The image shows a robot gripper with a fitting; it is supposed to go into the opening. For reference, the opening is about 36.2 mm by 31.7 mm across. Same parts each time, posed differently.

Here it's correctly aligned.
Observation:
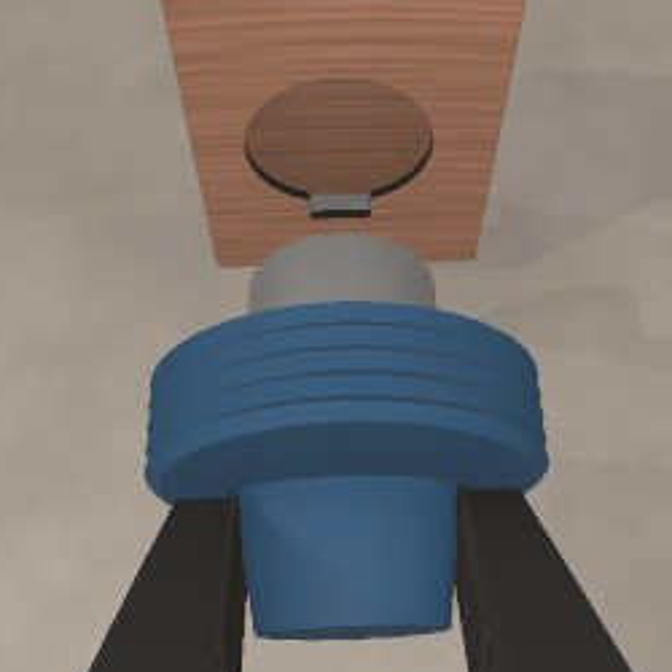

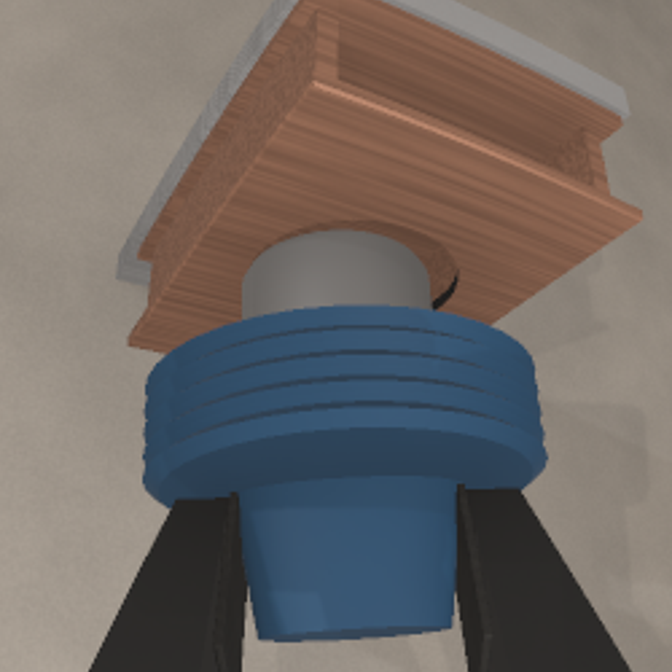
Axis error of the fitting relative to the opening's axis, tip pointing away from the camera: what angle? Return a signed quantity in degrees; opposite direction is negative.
-1
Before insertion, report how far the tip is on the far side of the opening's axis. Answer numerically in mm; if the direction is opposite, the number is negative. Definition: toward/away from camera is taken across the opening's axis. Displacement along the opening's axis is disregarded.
-1
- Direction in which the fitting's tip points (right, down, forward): [-0.08, -0.95, 0.31]

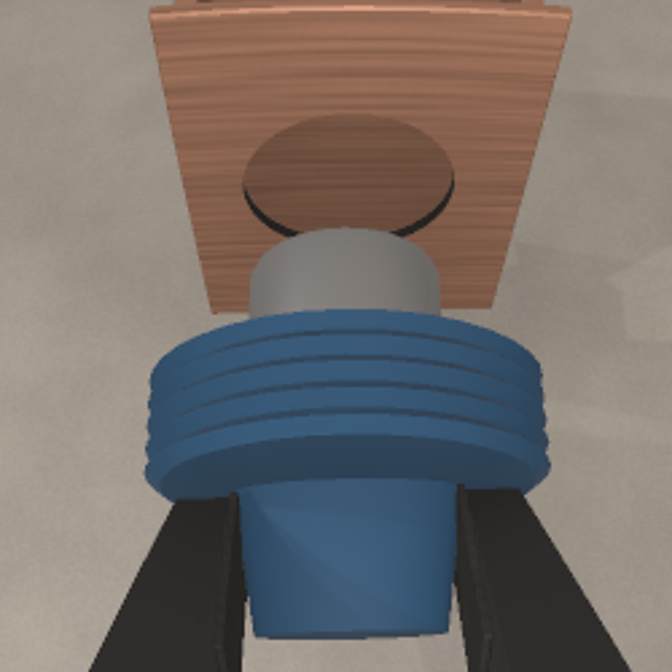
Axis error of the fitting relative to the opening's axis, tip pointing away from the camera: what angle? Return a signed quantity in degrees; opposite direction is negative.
-4
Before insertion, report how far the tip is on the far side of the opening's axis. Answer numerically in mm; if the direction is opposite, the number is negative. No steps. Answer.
6
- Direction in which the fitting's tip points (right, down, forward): [-0.04, -0.96, 0.28]

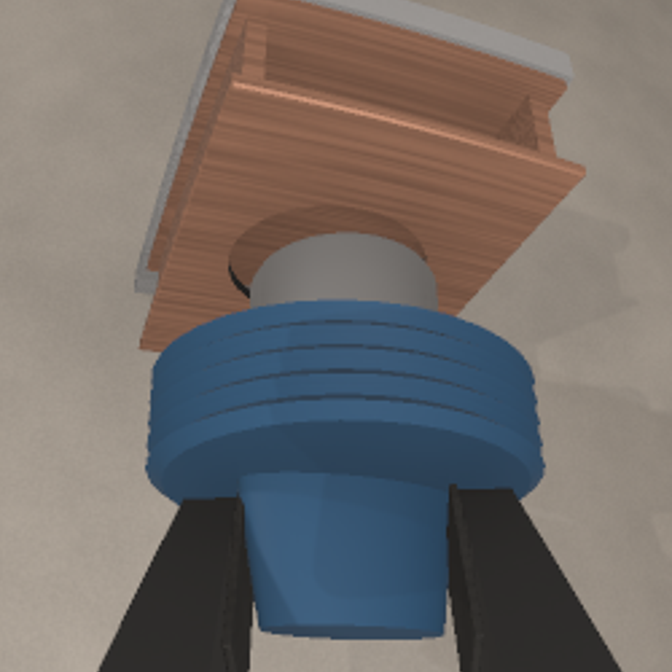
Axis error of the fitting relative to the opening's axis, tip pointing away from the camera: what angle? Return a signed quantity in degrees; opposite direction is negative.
0
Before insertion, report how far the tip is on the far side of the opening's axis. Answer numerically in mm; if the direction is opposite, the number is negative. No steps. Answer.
-6
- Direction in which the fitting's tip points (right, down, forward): [-0.06, -0.94, 0.35]

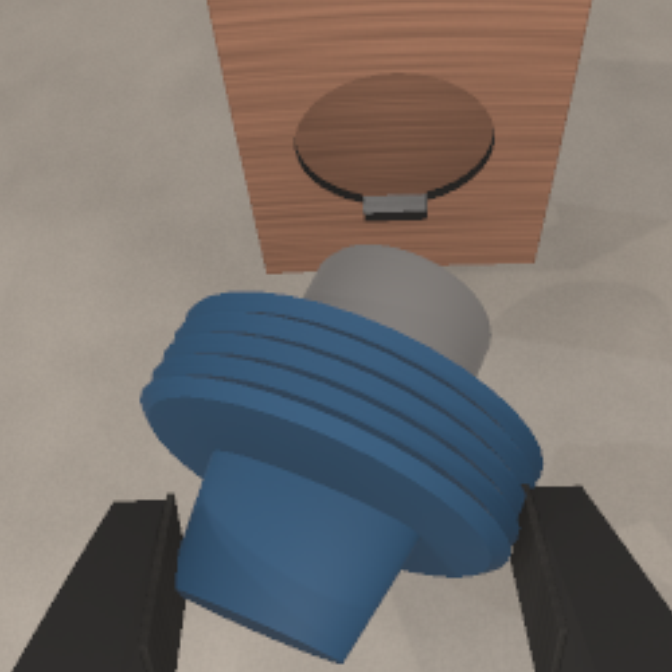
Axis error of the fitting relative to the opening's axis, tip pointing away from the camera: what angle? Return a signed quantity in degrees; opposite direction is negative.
3
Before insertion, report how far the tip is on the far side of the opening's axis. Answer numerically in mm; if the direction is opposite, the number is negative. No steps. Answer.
6
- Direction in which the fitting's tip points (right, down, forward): [0.37, -0.86, 0.34]

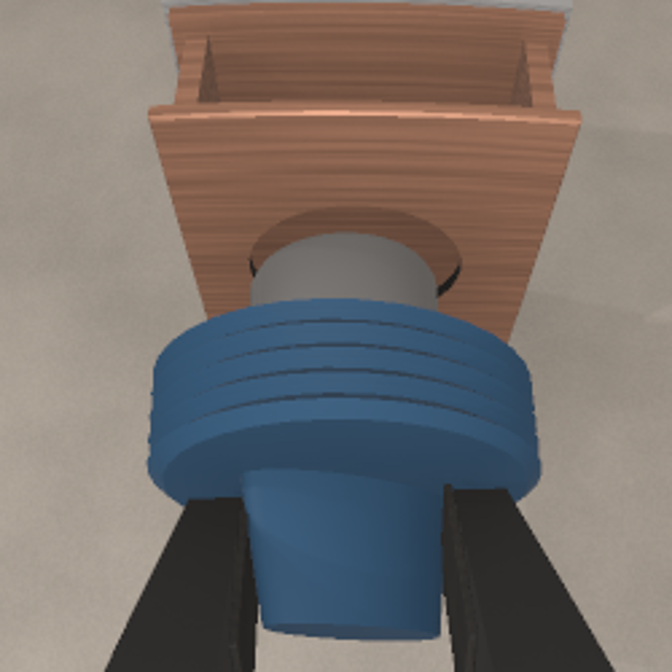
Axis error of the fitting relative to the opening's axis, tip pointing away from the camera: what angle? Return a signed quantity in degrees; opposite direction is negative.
3
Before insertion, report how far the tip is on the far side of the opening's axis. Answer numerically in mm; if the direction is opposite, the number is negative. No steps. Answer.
2
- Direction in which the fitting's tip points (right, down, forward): [-0.06, -0.94, 0.35]

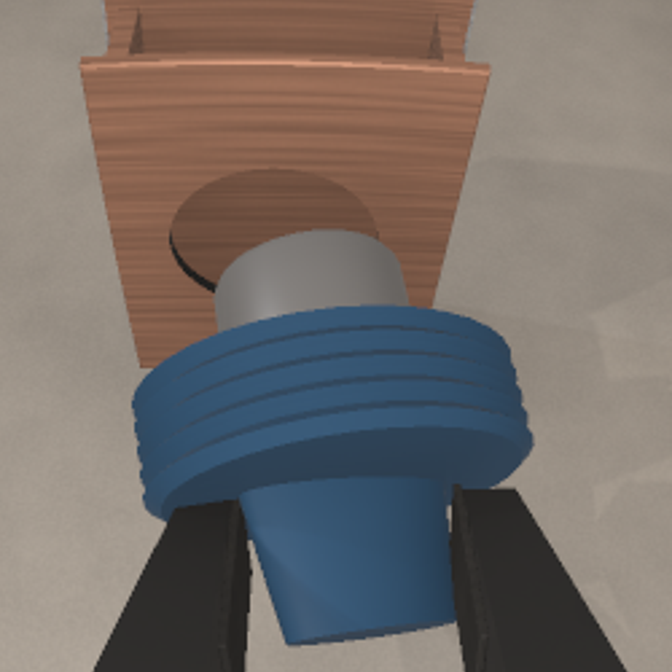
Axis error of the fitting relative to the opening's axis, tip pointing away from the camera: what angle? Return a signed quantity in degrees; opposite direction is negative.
-8
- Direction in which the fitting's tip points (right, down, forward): [-0.21, -0.94, 0.27]

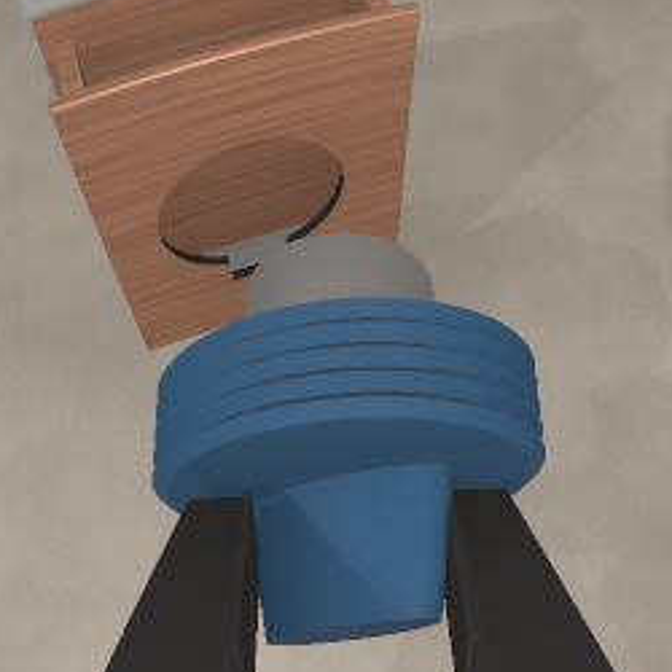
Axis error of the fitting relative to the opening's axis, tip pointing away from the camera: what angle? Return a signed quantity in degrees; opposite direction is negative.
5
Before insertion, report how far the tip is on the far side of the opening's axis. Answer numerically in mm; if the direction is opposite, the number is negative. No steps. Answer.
-2
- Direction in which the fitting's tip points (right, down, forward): [-0.06, -0.94, 0.35]
